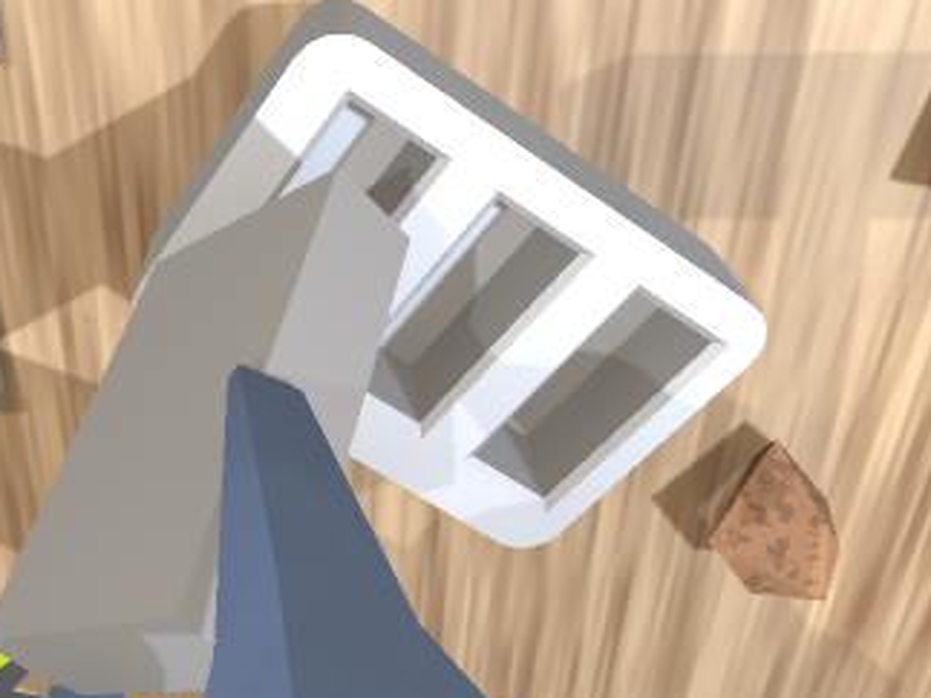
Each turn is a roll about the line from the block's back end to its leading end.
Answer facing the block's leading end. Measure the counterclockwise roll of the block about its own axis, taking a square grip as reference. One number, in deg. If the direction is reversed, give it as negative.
21
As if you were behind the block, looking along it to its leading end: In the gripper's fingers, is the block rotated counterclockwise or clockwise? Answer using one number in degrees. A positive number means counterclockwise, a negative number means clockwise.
-21
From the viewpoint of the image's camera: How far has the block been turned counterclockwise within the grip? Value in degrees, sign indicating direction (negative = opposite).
-21
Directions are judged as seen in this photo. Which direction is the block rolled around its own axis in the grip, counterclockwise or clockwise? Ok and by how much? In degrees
21 degrees clockwise
